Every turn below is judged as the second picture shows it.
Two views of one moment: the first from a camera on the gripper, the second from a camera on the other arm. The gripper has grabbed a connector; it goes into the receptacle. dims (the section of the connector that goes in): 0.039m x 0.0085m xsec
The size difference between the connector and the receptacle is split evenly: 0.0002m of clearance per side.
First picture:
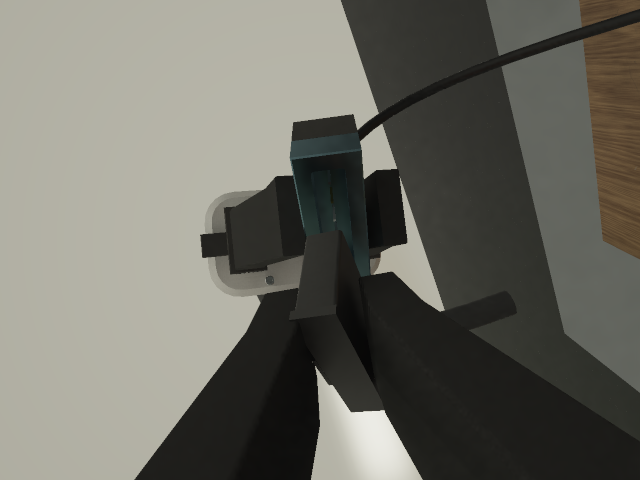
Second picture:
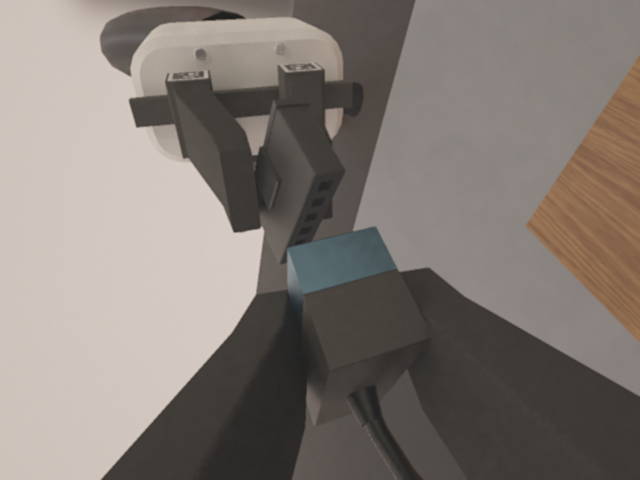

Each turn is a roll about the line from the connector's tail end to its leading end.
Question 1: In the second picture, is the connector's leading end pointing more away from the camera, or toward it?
Toward

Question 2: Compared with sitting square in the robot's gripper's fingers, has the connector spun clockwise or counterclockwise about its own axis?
Clockwise

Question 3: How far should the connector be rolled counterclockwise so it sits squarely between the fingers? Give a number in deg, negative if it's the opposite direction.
+12
